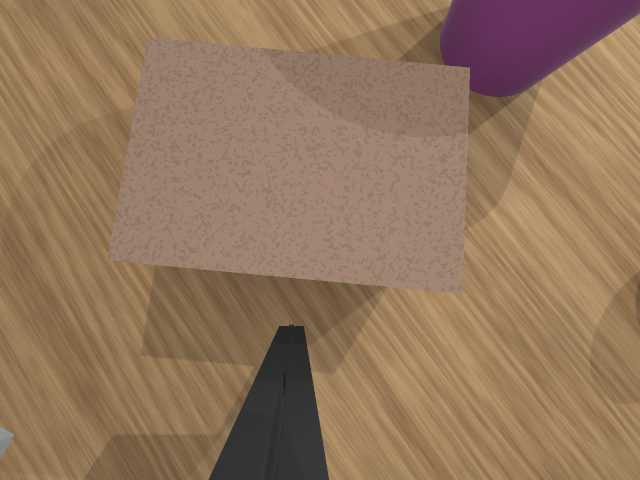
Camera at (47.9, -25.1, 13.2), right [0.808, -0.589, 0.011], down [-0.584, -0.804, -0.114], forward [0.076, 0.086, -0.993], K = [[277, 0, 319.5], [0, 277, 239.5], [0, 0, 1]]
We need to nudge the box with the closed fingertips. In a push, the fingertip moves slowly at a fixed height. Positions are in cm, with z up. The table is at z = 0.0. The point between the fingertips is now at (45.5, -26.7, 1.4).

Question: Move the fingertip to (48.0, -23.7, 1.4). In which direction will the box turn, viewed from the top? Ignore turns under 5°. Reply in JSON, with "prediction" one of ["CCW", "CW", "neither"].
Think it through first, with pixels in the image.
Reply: The push goes from (292, 339) to (301, 243).
In the image, it goes mostly up.
The center of mass is at (303, 195). Projected to the push's height, it's at (305, 206).
The push's line passes through the center of mass.
Pushing up, through the center of mass, slides it with almost no turn.
Answer: {"prediction": "neither"}
